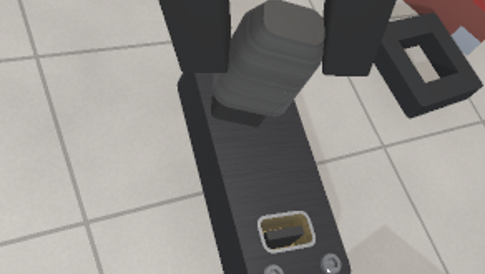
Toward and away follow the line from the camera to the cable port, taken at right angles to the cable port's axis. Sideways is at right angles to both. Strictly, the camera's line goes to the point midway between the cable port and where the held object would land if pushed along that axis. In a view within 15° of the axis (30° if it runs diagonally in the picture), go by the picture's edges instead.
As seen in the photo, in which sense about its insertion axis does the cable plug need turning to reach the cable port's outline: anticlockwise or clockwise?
anticlockwise
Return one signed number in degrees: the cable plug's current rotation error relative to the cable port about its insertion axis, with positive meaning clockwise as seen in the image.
19
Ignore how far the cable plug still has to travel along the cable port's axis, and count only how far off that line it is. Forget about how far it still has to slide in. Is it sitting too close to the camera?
No
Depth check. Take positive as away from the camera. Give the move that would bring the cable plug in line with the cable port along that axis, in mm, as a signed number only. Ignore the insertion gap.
-8.4
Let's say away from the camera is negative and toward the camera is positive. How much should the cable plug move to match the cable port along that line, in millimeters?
+8.4 mm
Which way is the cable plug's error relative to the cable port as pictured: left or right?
Left
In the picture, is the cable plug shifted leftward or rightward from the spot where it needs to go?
It's shifted leftward.
